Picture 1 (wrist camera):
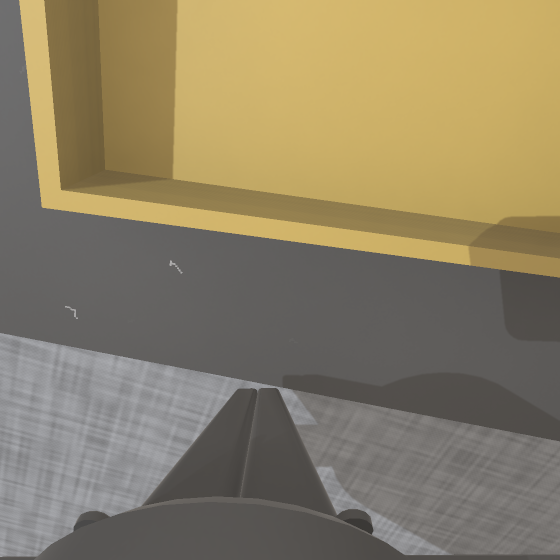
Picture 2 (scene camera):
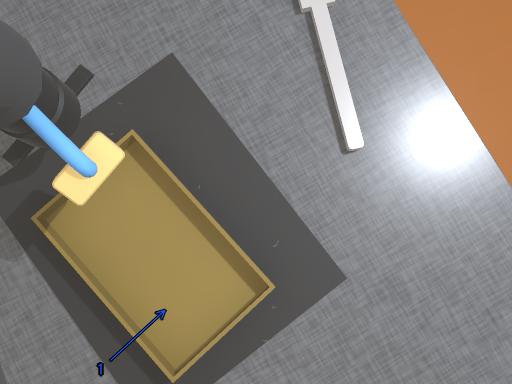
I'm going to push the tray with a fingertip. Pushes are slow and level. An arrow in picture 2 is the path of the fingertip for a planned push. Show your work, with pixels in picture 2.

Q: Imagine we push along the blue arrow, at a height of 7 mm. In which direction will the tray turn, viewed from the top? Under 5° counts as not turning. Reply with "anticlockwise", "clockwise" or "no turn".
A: Center of mass: [155, 252]
Path: [110, 360] to [164, 310]
Looking along the push, its line passes 49 mm right of the center of mass.
Pushing on the right turns it counterclockwise.
Answer: anticlockwise
